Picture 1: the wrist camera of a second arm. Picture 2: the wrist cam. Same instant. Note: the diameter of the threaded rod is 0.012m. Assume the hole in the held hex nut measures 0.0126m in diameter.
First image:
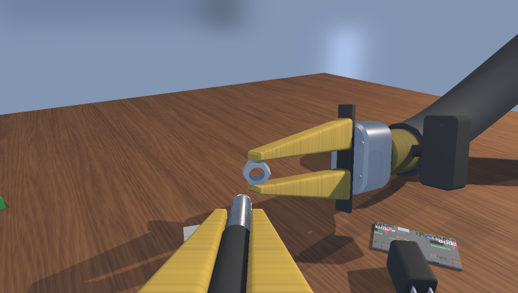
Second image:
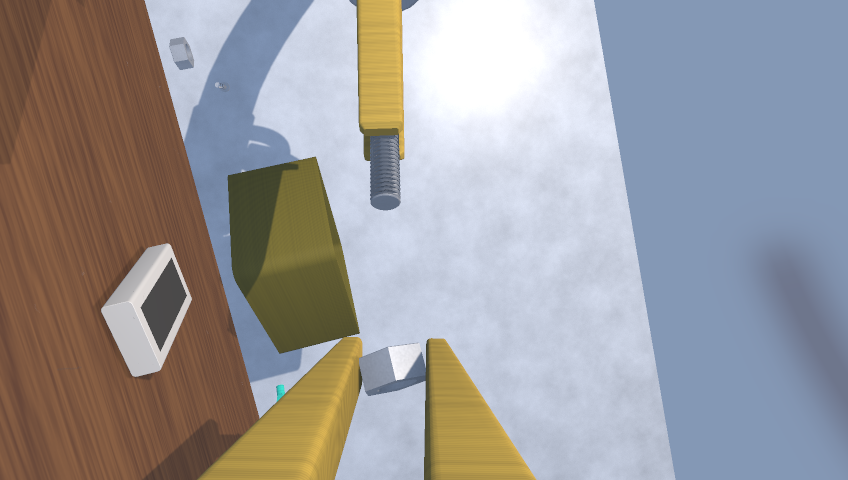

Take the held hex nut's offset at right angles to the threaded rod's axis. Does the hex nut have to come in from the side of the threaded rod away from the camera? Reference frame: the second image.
No
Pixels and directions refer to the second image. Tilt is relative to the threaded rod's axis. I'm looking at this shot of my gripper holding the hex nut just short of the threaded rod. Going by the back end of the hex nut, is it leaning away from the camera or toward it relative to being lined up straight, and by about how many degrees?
Away from the camera, 4°
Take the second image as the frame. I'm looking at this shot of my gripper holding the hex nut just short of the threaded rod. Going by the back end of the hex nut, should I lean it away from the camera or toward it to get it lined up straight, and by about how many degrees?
Toward the camera, 4°
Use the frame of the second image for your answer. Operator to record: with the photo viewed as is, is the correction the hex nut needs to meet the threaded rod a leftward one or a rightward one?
Leftward
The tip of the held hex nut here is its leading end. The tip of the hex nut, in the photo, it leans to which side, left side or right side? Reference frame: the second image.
left
